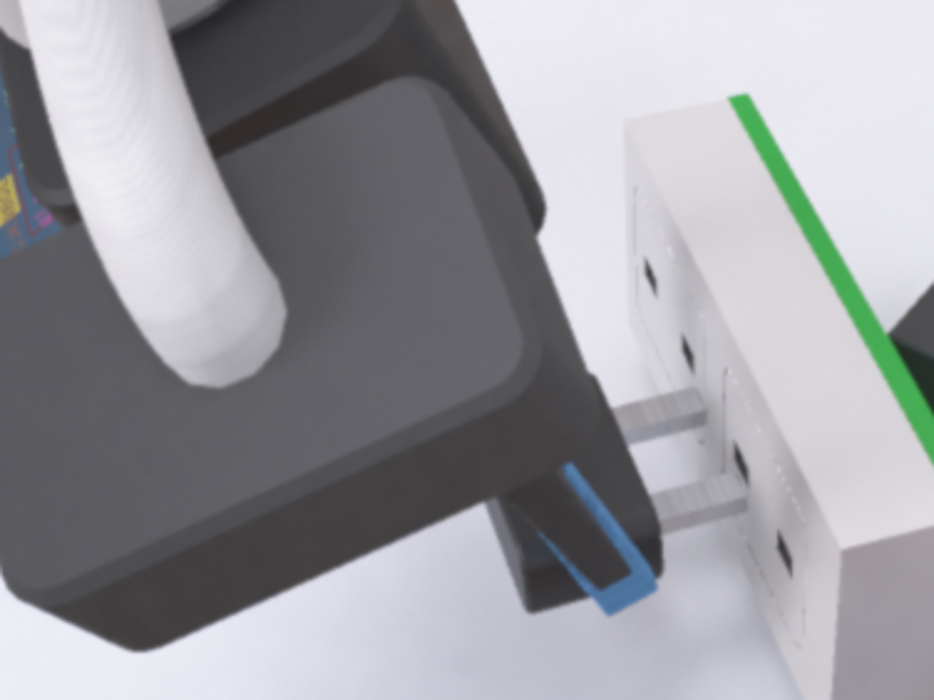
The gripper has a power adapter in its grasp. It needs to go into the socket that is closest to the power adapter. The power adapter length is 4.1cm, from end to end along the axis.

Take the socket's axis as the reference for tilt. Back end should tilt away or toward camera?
toward

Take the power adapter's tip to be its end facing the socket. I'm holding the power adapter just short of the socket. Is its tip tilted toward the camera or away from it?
Toward the camera.

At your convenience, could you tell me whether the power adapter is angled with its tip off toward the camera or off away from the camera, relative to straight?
Toward

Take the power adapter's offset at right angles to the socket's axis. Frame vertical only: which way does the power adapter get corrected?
Toward the bottom

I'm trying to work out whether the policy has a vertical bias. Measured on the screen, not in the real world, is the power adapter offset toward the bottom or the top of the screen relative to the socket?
Top

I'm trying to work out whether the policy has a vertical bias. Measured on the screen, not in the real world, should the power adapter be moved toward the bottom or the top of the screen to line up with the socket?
Bottom

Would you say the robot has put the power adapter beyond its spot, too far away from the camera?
Yes
